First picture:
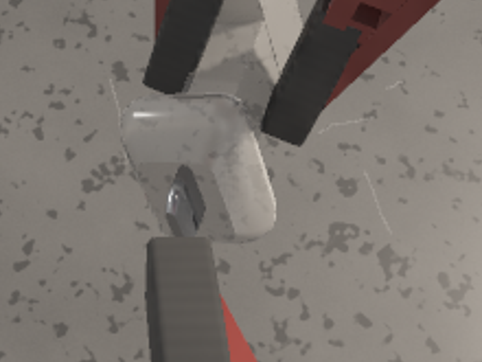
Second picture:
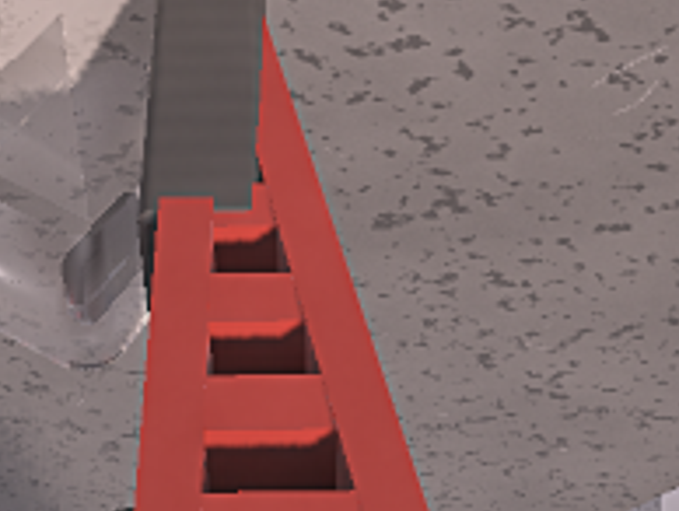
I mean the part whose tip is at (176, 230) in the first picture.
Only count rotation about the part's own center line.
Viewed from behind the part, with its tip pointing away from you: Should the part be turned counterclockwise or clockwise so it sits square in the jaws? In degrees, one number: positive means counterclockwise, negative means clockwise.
32

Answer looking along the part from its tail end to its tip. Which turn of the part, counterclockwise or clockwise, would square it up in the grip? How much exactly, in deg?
Counterclockwise, 32°

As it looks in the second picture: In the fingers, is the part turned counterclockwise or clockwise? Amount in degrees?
Clockwise, 32°

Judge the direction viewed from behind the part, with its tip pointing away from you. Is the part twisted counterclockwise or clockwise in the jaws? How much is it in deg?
Clockwise, 32°
